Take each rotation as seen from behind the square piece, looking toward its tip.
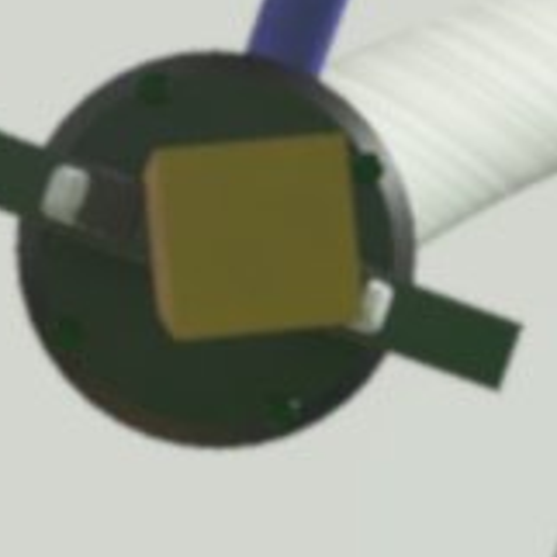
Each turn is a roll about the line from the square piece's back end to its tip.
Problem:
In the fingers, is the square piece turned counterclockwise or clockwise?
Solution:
Clockwise
